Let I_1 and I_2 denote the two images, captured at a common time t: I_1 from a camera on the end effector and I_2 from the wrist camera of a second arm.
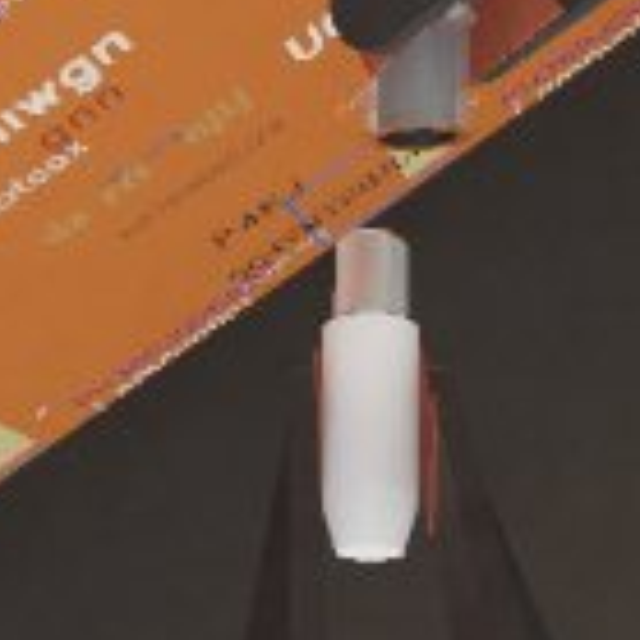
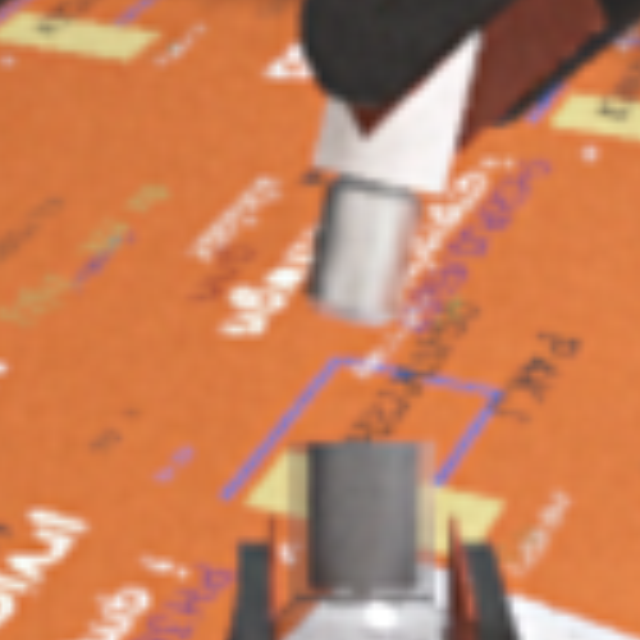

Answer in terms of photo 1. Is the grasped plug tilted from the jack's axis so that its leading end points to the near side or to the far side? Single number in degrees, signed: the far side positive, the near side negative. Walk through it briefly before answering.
If it were straight, the grasped plug would be seen about 81° from end-on
It's seen about 66° from end-on
Its rear end leans 81 - 66 = 15° to the near side, so its leading end points to the far side
So: 15

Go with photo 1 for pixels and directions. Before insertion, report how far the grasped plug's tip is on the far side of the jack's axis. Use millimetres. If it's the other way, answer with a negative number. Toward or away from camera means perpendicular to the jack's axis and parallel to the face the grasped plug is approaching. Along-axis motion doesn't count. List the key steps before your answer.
Photo 1: leading end at (371, 237), jack at (417, 137)
Photo 2: leading end at (346, 318), jack at (362, 442)
Let g be the gap along the axis, d the offset away from photo 1's camera, and s the offset to the right in photo 1
s ≈ -6.7 mm
In photo 1 it looks 13.8 mm out along the axis: 0.97 g + 0.23 d = 13.8
In photo 2 it looks -1.6 mm across the axis (right is positive): -0.8 d - 0.61 s = -1.6
Solving: g = 12.5 mm, d = 7.1 mm
So: 7.1

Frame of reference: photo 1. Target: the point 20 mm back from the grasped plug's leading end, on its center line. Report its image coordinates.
(370, 372)

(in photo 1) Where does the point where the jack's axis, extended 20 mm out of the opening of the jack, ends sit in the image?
(420, 282)

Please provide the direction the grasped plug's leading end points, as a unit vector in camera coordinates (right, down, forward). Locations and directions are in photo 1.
[0.02, -0.93, 0.35]

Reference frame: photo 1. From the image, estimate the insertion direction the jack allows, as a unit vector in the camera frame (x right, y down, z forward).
[-0.02, -0.99, 0.10]

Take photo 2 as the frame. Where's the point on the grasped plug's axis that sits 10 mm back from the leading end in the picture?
(368, 219)

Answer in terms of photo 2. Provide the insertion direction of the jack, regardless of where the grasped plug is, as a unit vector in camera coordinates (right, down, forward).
[0.00, 1.00, 0.03]

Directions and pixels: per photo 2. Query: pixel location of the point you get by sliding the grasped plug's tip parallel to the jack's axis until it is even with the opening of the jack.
(346, 442)

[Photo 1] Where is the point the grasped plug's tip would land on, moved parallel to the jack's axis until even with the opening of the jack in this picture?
(369, 150)

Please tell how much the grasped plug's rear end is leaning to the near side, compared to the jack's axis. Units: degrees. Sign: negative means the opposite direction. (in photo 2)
8

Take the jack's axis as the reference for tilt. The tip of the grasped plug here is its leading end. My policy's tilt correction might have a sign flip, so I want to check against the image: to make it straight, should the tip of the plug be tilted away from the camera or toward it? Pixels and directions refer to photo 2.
The tip should be tilted toward the camera.

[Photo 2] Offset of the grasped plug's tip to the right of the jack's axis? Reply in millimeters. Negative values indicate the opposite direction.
-1.6

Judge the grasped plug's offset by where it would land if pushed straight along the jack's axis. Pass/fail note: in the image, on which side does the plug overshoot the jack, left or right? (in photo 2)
Left
